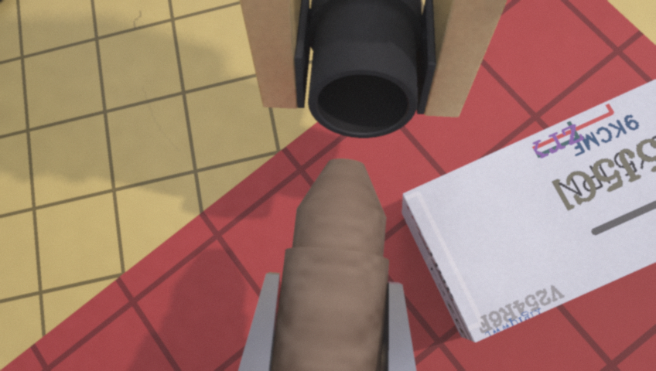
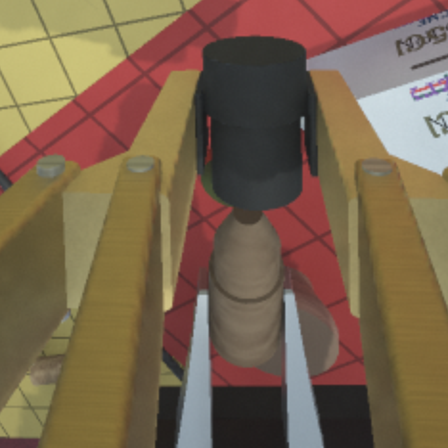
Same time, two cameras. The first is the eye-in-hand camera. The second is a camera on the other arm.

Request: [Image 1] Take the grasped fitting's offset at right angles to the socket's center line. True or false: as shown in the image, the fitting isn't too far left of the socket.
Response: False
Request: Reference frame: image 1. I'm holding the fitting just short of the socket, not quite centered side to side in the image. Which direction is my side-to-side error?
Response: Leftward.
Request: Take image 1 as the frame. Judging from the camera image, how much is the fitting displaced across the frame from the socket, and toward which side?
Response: 2.7 mm toward the left
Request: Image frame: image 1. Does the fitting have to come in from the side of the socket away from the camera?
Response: Yes
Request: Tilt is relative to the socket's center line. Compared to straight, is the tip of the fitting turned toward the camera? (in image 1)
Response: Yes
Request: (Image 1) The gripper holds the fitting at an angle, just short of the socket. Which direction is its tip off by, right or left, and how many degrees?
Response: Right, 3 degrees
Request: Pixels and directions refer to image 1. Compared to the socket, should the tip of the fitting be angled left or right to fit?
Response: Left.
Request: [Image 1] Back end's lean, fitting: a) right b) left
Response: b
